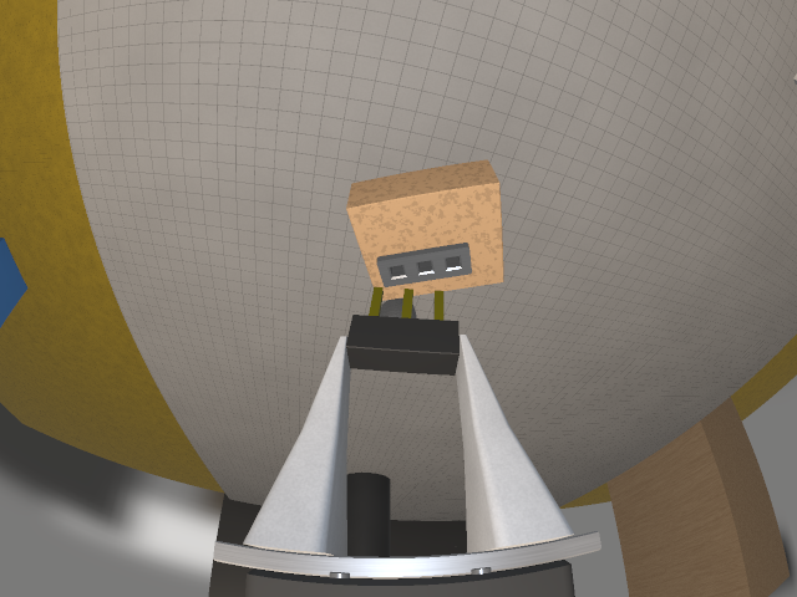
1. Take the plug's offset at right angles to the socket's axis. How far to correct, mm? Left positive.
-7 mm

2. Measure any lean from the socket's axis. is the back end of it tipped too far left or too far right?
left

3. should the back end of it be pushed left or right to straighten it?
right

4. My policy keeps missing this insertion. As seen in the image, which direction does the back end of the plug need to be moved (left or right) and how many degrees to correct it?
Right, 5 degrees

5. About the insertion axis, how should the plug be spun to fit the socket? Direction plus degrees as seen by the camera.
CCW 12°
